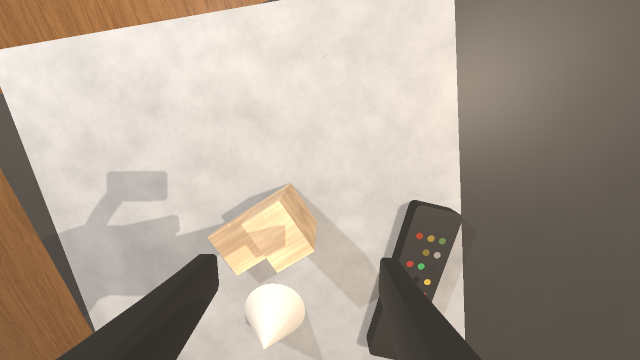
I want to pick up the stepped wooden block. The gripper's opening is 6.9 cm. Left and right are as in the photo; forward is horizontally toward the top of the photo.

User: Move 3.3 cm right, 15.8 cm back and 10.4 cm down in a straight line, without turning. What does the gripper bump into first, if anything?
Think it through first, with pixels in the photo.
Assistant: Path of the gripper's tip: [298, 272] to [346, 356]
Height above the table: 15.7 cm to 5.2 cm
Nothing is in the way.
Answer: Nothing
